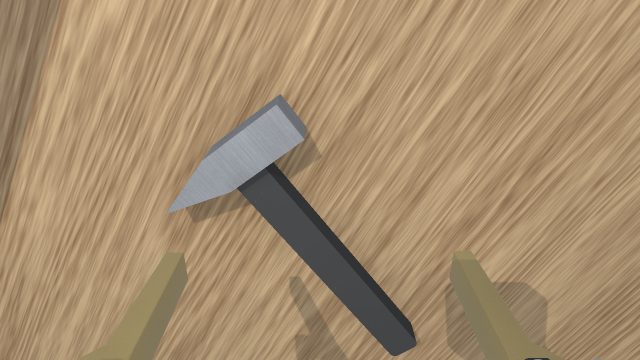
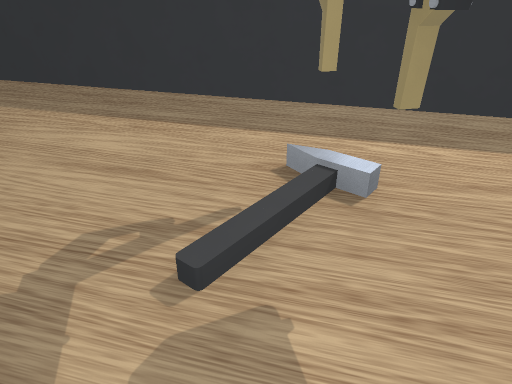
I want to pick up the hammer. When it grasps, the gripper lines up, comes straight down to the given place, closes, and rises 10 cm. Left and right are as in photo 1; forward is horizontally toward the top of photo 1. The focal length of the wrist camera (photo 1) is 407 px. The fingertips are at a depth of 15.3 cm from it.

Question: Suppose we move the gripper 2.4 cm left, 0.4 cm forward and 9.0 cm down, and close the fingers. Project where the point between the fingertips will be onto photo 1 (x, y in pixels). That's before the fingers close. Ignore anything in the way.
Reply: [276, 164]

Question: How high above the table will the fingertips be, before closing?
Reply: 0.6 cm

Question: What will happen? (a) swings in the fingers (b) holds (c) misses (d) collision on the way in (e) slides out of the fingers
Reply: b

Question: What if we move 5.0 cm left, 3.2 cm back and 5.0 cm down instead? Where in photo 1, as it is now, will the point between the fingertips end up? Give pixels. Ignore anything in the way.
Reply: [222, 256]

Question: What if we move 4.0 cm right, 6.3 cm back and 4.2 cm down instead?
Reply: [393, 314]
